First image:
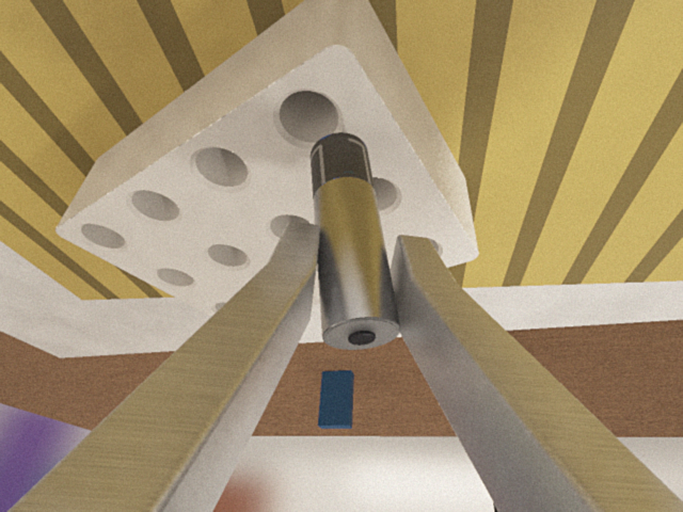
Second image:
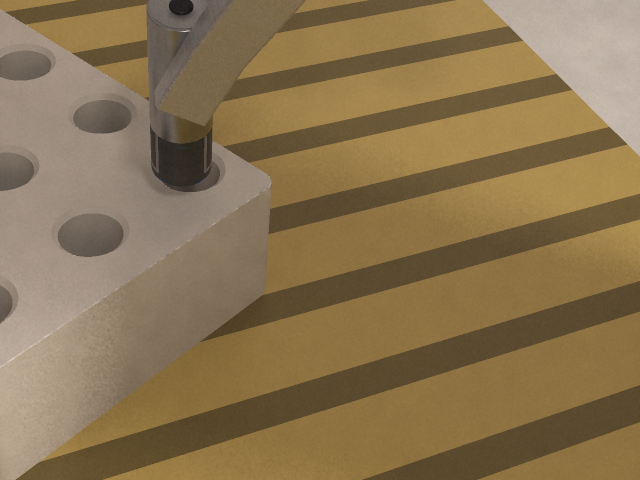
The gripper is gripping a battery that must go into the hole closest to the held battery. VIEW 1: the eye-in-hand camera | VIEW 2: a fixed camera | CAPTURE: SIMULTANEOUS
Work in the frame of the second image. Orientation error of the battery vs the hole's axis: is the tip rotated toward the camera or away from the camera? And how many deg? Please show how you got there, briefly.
Tip at (181, 164)
50 mm back along its center line: (181, 57)
If it were straight, that would be at (180, 43)
The difference has a component of 12.5 px toward the camera
At about 1.76 px/mm, that's 12.5 / 1.76 = 7.1 mm
Its back end leans asin(7.1 / 50) = 8° that way, so its tip points away from the camera
Answer: 8° away
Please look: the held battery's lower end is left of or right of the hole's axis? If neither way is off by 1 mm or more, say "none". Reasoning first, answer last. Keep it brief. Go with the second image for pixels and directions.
Tip at (181, 164), hole at (189, 168)
Gap along the axis ≈ 12.2 mm
Pushed straight in, it lands at (181, 191)
Its miss has a component of 8.1 px left
Scale that way ≈ 2.79 px/mm
Offset = 8.1 / 2.79 = 2.9 mm
Answer: Left
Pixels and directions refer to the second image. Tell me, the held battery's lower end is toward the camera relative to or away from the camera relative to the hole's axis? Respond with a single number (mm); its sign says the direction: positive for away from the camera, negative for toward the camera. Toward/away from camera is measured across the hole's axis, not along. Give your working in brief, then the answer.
The second image: tip at (181, 164), hole at (189, 168)
The first image: tip at (339, 155), hole at (308, 121)
Let g be the gap along the axis, d the offset away from the second image's camera, and s the offset to the right in the second image
s ≈ -2.9 mm
In the second image it looks 1.4 mm out along the axis: 0.77 g + 0.63 d = 1.4
In the first image it looks 12.8 mm across the axis (right is positive): -1.0 d - 0.02 s = 12.8
Solving: g = 12.2 mm, d = -12.7 mm
Answer: -12.7
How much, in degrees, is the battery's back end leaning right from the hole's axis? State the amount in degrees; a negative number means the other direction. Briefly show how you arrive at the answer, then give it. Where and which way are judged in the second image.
Tip at (181, 164)
50 mm back along its center line: (181, 57)
If it were straight, that would be at (180, 43)
The difference has a component of 0.9 px right
At about 3.16 px/mm, that's 0.9 / 3.16 = 0.3 mm
Its back end leans asin(0.3 / 50) = 0° that way
Answer: 0
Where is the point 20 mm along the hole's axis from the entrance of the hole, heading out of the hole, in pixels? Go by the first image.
(302, 157)
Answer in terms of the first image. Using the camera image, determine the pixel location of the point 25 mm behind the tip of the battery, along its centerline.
(345, 207)
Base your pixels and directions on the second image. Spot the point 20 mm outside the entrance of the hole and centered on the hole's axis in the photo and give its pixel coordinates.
(189, 125)
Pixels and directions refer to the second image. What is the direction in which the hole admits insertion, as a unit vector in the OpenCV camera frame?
[-0.07, 0.73, 0.67]
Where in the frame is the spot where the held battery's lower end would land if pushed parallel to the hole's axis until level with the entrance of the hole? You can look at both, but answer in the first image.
(340, 134)
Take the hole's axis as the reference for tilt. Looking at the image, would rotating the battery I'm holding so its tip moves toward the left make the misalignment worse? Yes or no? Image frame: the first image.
Yes
